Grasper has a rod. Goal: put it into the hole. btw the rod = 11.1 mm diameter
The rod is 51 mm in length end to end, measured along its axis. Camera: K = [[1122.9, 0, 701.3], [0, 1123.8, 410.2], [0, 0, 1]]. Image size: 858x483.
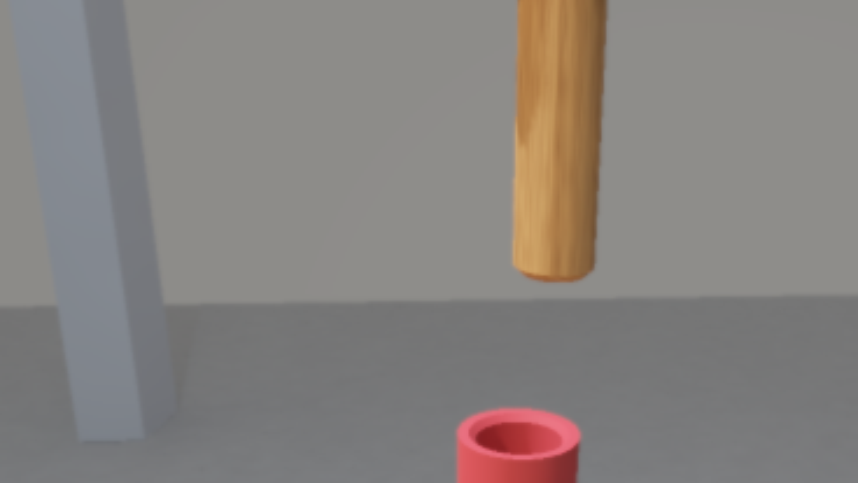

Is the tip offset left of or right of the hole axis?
Right
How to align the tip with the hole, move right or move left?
Left
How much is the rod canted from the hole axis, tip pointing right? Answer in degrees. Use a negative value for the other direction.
1
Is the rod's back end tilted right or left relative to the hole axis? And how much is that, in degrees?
Left, 1°
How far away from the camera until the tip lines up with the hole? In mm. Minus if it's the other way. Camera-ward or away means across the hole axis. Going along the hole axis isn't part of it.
-12.7
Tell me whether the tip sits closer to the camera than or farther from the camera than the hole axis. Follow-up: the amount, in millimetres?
Farther, 12.7 mm
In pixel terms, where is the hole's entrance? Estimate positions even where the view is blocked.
(519, 433)
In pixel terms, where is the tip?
(553, 273)
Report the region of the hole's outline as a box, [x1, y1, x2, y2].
[475, 415, 562, 451]
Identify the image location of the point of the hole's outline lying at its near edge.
(518, 451)
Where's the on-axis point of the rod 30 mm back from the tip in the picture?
(561, 44)
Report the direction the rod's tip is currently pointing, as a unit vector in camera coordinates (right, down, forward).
[-0.08, 0.92, 0.39]
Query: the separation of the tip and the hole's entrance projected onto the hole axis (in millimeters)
18.3 mm
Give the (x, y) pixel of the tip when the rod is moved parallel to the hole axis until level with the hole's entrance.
(548, 397)
